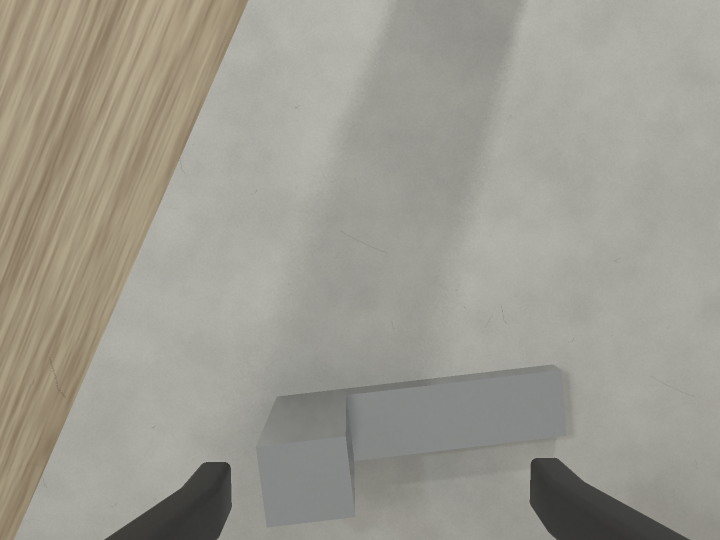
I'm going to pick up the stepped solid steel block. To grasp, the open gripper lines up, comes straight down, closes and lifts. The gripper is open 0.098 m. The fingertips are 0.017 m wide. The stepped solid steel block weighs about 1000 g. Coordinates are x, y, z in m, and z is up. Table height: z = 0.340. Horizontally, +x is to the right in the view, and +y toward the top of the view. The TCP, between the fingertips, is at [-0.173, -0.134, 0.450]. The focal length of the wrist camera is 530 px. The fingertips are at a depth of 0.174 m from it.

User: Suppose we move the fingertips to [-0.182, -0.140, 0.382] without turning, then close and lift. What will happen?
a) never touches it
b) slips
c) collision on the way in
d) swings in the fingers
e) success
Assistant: e

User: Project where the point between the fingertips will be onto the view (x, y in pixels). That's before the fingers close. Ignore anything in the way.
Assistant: [353, 423]

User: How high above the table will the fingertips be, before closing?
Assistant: 0.042 m

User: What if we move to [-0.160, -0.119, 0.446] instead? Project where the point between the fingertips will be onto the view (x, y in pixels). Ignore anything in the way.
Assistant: [418, 436]

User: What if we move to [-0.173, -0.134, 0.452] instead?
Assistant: [381, 486]
